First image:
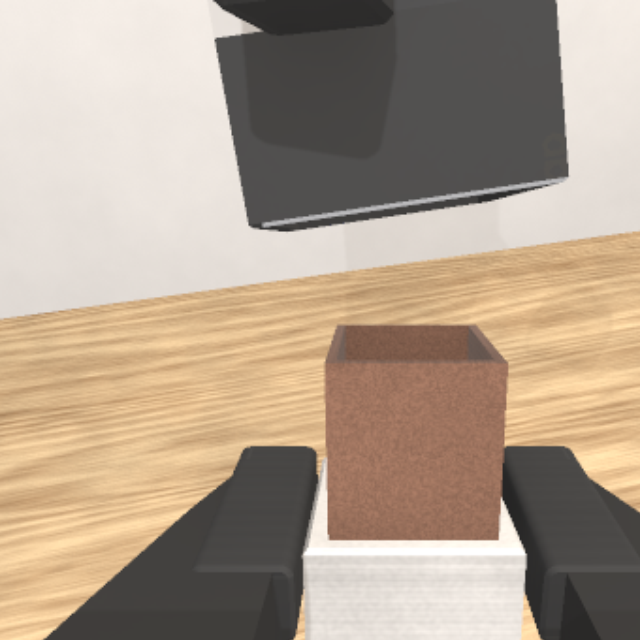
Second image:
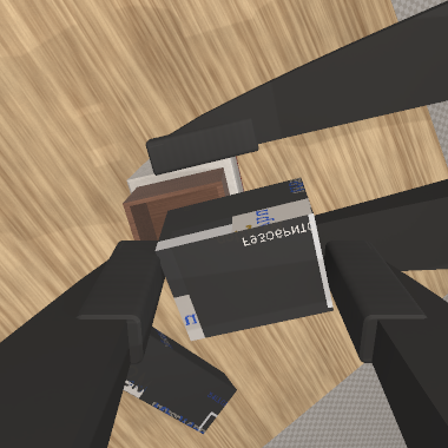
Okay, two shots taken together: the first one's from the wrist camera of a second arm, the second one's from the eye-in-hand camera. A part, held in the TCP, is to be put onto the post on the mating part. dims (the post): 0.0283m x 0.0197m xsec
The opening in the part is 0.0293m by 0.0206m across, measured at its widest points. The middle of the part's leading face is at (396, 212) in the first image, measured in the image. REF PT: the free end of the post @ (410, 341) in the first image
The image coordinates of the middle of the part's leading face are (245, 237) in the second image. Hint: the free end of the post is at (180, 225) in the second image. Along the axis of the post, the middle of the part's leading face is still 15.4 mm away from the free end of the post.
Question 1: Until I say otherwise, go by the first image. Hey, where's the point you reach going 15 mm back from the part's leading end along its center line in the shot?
(373, 40)
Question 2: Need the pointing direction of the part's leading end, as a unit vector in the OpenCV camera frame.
[0.14, 0.95, 0.27]
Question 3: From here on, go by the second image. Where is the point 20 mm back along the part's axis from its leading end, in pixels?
(247, 280)
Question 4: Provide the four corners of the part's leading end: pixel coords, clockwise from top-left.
(167, 210), (300, 176), (319, 263), (197, 290)
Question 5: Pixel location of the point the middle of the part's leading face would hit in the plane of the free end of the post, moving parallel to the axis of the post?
(244, 219)
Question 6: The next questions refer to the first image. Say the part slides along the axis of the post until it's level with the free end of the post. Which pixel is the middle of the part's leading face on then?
(395, 370)
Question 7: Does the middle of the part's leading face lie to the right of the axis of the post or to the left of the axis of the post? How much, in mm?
Left, 2 mm
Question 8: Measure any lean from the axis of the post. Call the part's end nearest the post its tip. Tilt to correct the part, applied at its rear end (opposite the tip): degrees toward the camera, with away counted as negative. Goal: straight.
2°
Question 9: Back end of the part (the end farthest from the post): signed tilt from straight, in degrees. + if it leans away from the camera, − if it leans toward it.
2°
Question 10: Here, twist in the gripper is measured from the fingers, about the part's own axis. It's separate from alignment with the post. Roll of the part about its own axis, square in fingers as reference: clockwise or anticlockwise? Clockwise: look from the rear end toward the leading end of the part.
Anticlockwise
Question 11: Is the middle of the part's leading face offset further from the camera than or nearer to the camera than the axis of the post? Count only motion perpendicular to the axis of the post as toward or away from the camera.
Nearer
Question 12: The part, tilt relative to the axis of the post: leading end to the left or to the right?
Right
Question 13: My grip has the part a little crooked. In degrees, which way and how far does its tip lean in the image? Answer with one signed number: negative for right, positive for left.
-8°
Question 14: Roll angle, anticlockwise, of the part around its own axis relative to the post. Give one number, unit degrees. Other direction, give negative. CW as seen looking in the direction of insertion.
+2
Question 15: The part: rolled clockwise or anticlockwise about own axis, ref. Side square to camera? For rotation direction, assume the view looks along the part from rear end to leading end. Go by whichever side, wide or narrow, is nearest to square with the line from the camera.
Anticlockwise
